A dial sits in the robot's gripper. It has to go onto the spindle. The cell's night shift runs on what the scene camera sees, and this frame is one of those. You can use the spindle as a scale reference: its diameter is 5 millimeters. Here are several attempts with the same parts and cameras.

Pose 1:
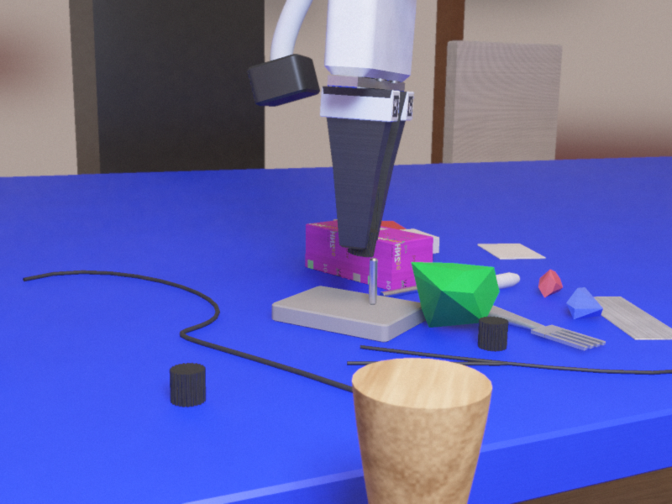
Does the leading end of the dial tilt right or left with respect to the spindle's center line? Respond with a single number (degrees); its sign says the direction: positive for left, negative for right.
+9
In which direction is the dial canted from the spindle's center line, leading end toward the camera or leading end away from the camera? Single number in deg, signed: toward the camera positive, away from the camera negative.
-1

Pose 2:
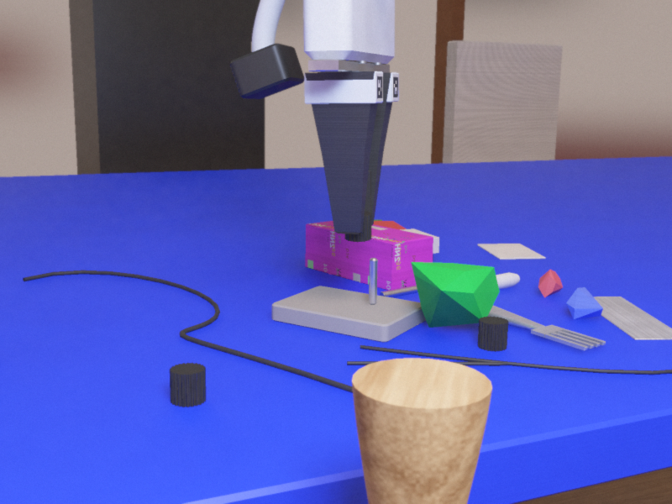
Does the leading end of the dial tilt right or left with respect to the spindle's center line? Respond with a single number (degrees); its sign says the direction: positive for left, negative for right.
-1
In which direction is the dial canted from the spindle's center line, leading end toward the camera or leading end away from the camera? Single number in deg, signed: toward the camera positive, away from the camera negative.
-5

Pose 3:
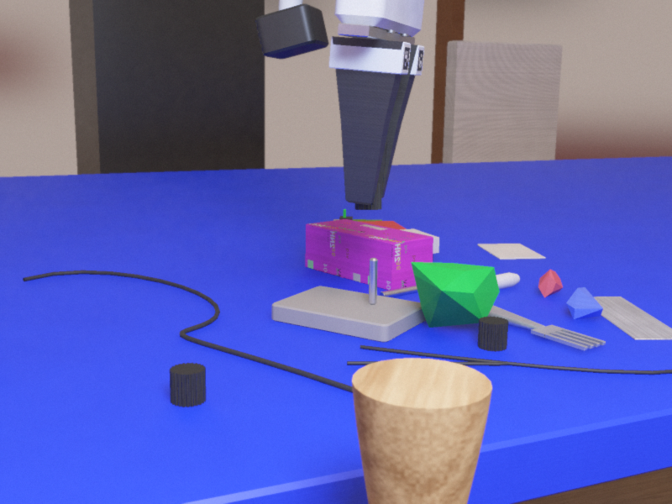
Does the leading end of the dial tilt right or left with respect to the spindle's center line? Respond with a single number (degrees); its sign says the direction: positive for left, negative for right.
-2
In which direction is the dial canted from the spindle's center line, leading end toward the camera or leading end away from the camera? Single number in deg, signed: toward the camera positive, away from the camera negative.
+6

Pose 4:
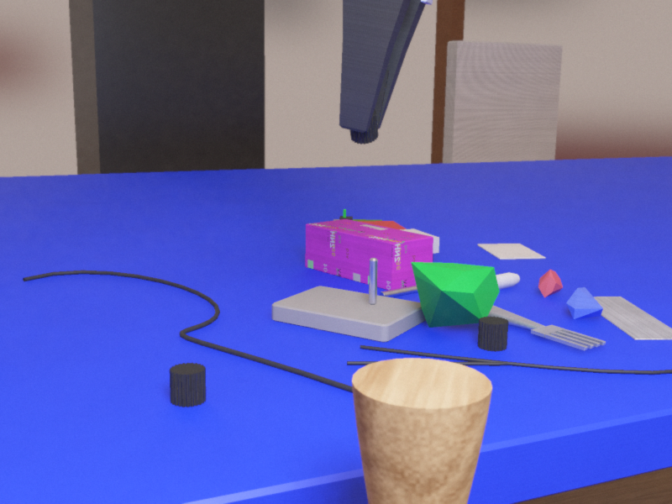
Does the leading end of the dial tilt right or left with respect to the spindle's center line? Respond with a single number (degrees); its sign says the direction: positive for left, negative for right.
-7
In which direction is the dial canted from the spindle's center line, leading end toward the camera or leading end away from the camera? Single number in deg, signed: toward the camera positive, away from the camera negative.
-28
